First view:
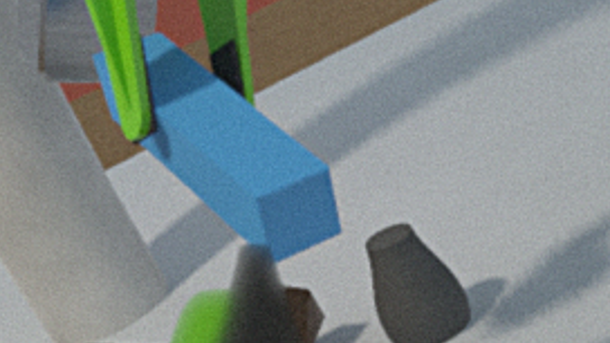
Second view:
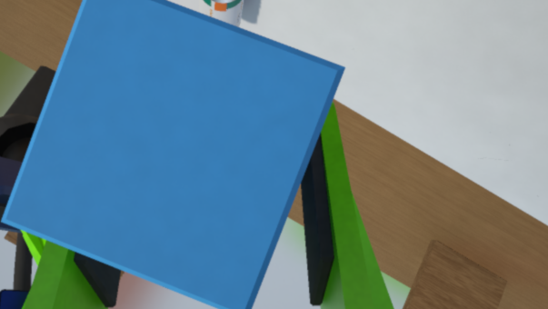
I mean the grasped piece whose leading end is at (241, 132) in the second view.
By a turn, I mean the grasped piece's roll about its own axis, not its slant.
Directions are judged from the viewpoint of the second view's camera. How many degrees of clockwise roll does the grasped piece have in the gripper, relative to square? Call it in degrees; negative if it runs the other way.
22
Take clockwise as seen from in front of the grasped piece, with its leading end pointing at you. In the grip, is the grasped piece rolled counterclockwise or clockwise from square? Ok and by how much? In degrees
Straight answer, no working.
counterclockwise, 22°
